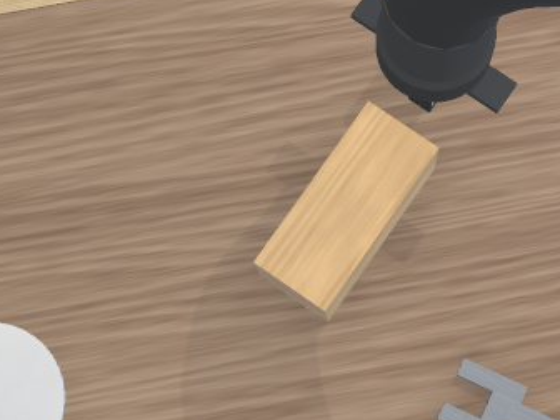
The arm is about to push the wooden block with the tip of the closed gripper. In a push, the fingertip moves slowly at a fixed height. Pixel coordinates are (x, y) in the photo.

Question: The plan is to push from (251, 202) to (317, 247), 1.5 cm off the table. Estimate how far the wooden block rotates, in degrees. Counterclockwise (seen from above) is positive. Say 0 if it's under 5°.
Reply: 25
